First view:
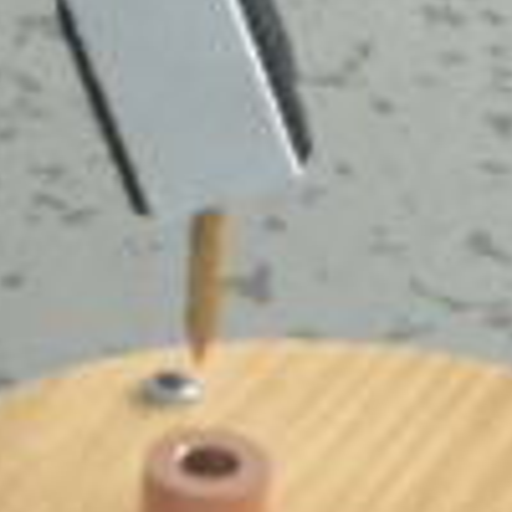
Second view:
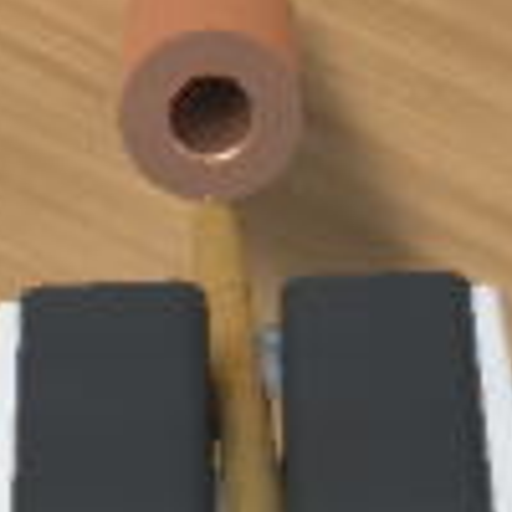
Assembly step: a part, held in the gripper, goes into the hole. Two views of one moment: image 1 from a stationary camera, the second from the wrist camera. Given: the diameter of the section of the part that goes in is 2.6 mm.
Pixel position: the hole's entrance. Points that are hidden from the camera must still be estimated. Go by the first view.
[207, 461]
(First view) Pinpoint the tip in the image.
[198, 365]
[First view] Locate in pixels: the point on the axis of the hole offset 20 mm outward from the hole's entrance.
[226, 241]
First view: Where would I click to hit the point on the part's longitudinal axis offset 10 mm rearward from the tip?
[205, 257]
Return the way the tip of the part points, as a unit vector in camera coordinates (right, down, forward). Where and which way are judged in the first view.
[-0.05, 0.91, 0.41]
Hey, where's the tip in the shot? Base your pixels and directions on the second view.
[210, 198]
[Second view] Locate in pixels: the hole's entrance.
[210, 117]
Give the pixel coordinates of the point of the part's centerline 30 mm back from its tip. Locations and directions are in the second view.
[248, 459]
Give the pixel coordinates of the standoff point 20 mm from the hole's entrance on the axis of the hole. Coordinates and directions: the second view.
[211, 254]
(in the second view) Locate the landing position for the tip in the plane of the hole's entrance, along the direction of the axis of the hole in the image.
[210, 140]
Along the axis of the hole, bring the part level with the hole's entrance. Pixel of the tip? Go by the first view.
[190, 460]
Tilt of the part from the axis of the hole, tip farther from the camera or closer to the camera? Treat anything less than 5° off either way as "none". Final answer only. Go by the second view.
none
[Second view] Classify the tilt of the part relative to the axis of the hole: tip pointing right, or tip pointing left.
Left
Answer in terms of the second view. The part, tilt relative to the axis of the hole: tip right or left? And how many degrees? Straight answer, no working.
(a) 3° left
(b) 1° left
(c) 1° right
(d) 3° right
a
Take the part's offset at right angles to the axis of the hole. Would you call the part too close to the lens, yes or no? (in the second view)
No
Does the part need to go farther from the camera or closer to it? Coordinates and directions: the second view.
Closer to the camera, by 1.4 mm.
